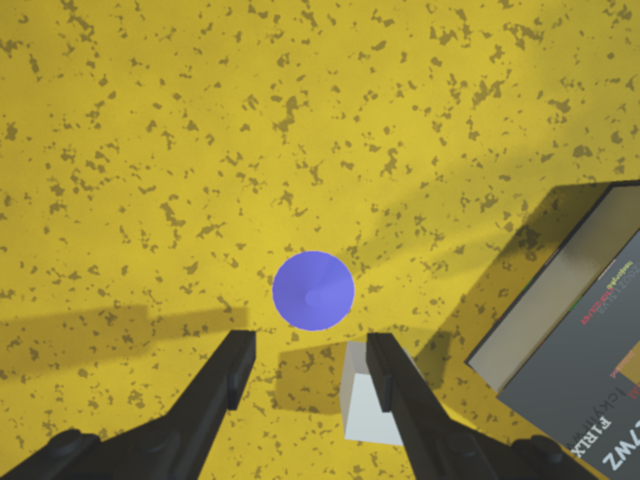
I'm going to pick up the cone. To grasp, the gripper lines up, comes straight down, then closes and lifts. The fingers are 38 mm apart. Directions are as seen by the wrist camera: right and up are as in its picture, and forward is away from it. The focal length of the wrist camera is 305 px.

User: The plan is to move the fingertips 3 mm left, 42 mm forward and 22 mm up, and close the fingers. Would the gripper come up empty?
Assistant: Yes.

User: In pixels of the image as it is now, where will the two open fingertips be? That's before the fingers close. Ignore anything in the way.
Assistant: (268, 270) and (346, 271)

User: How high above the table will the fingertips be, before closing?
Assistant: 7 mm

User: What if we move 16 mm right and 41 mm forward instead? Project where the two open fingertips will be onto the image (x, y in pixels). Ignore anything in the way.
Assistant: (306, 315) and (385, 316)

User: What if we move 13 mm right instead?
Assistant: (294, 344) and (403, 346)

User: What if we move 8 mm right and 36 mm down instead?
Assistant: (280, 447) and (389, 448)

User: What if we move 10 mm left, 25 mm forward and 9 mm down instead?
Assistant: (245, 346) and (333, 347)
